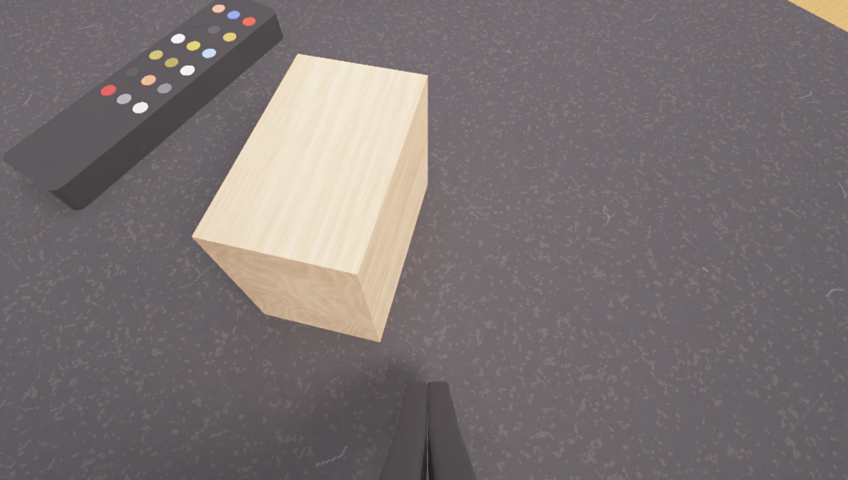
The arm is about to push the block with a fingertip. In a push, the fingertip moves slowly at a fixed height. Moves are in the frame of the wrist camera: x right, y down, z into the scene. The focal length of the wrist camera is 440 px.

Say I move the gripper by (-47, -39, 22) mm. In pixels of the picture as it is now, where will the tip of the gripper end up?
(309, 283)

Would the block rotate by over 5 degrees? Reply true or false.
true
